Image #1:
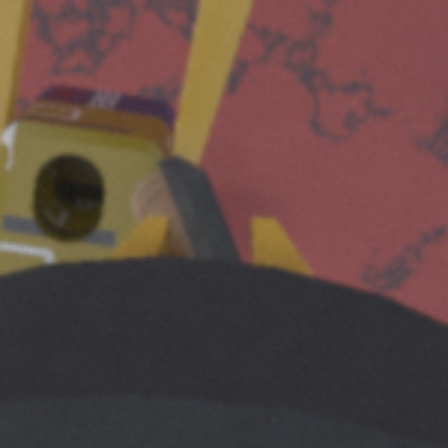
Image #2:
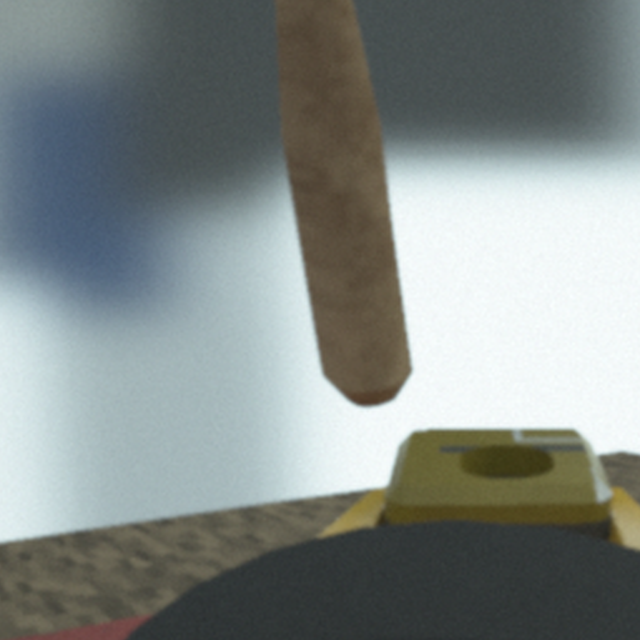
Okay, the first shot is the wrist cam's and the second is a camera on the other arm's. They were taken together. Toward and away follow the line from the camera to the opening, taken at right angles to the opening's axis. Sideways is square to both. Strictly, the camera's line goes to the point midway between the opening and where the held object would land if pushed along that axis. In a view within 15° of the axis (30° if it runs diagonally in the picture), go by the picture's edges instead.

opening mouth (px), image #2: (506, 461)
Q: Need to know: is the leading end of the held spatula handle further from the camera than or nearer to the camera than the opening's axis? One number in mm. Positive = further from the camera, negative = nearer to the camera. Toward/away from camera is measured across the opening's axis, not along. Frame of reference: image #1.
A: -8.1
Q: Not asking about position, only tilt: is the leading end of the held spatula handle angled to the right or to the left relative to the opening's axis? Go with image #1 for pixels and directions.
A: left
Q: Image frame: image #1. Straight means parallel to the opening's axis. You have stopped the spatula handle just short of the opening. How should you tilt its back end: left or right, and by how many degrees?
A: Left, 3°
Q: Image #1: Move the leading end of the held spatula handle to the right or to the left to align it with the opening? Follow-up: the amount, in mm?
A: 19.2 mm left
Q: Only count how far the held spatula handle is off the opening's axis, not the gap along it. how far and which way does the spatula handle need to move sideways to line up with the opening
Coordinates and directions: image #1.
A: 19.2 mm left
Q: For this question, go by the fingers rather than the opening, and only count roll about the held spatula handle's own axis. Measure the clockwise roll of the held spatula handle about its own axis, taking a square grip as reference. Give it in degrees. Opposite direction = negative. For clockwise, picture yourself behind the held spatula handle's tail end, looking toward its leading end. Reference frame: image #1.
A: -22
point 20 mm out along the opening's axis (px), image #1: (54, 224)
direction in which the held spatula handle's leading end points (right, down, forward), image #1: [-0.13, -0.08, 0.99]
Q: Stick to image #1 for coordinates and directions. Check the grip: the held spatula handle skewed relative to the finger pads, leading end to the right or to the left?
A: left
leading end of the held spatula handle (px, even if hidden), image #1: (166, 211)
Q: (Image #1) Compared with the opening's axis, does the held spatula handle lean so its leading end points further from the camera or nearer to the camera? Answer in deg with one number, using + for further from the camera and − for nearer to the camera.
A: 12
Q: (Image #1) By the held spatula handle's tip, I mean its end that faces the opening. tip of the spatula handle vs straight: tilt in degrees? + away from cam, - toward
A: +12°
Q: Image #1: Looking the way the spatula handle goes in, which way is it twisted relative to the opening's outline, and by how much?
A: Counterclockwise, 30°
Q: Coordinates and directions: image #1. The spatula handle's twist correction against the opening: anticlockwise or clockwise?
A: The twist correction is clockwise.
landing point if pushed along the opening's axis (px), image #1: (169, 197)
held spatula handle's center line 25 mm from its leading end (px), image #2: (346, 236)
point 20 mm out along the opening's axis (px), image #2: (506, 335)
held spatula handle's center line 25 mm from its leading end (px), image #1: (176, 223)
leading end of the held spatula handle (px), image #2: (371, 395)
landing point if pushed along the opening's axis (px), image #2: (373, 468)
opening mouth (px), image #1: (68, 198)
